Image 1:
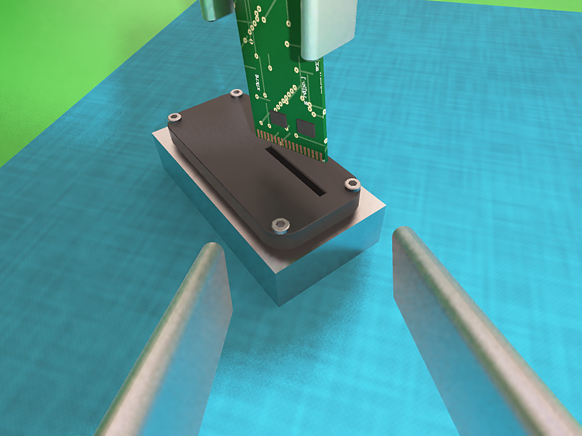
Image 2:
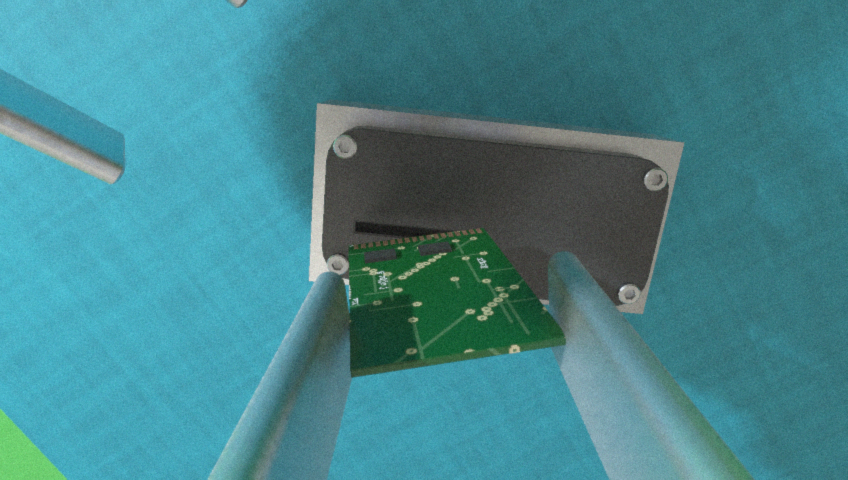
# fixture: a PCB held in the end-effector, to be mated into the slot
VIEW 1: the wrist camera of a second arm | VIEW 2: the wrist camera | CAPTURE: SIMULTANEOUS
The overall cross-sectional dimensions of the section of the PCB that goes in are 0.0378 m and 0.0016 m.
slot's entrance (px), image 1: (293, 168)
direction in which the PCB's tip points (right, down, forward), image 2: [-0.13, -0.33, 0.94]
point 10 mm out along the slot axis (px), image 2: (419, 243)
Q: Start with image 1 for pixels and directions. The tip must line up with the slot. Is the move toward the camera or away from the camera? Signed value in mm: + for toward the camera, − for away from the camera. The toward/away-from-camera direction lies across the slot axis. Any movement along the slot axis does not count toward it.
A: -1.9
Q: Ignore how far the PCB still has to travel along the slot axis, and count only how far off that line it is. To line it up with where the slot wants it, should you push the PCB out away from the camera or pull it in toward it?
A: Push out
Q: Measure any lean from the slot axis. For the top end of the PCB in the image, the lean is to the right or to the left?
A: left
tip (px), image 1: (290, 148)
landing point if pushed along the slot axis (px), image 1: (290, 171)
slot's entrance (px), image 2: (420, 233)
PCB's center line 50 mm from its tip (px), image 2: (448, 323)
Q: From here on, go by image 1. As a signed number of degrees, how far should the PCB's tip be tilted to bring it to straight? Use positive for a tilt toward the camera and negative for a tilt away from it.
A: -7°
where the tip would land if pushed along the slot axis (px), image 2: (417, 226)
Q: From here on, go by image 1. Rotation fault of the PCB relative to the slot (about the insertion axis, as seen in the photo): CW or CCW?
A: CCW
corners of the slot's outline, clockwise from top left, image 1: (264, 147), (270, 145), (325, 192), (319, 195)
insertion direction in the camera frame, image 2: [0.01, -0.29, 0.96]
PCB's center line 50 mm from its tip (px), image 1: (274, 14)
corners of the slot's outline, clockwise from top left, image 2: (355, 222), (485, 235), (484, 245), (354, 232)
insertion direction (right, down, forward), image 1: [0.03, 0.68, 0.74]
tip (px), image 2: (417, 238)
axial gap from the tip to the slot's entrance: 12.5 mm
